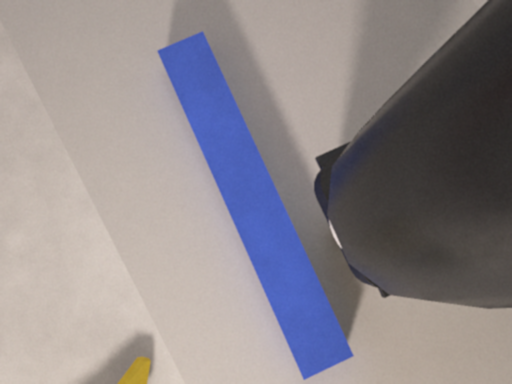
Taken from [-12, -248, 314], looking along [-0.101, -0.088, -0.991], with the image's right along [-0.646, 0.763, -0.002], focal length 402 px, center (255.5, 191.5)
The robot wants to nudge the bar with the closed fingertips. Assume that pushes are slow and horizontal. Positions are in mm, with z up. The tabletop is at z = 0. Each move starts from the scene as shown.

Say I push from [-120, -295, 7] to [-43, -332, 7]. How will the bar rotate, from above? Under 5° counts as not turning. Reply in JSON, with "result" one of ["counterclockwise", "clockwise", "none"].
{"result": "counterclockwise"}

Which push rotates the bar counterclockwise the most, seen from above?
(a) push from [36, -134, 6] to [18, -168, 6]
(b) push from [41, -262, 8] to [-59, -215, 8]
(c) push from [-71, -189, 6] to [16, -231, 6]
(b)

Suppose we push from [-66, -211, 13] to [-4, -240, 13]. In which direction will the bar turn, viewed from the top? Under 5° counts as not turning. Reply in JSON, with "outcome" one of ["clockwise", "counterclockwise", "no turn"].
{"outcome": "clockwise"}

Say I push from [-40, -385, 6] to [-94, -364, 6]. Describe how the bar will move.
It slides, and turns clockwise by about 15° (seen from above).

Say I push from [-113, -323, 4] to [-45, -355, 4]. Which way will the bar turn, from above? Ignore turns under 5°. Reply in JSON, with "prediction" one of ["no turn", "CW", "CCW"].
{"prediction": "CCW"}

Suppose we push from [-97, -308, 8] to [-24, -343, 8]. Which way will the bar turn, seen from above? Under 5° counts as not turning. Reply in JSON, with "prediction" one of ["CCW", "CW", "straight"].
{"prediction": "CCW"}

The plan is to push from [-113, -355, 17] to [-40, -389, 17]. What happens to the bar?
It slides, and turns counterclockwise by about 25° (seen from above).
